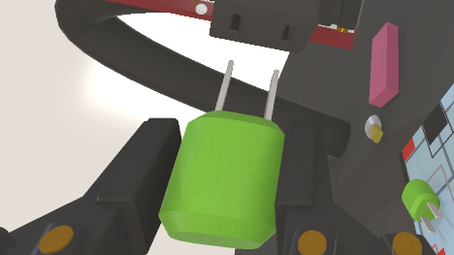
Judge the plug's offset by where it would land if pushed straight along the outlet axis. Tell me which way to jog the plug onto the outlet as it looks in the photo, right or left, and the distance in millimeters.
Right, 1 millimeter

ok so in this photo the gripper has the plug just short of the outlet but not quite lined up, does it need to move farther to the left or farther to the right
farther to the right

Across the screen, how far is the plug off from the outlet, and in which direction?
1 mm to the left

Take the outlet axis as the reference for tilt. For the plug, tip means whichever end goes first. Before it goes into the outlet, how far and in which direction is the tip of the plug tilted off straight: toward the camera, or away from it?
2° away from the camera

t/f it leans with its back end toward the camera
true

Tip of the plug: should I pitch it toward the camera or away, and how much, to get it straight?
Toward, 2°

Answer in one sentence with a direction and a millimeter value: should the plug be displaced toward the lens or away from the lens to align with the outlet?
It should be displaced 19 mm toward the lens.

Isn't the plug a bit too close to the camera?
No

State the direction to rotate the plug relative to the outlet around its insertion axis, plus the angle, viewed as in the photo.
clockwise, 4°

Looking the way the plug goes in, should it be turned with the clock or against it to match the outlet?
With it

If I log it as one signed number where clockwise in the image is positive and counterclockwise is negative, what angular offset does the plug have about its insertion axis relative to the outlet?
-4°

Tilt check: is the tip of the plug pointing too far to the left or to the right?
right

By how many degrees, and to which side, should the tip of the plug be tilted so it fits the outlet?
3° to the left

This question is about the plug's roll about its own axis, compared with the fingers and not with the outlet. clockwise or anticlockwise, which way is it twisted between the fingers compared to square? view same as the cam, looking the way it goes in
clockwise
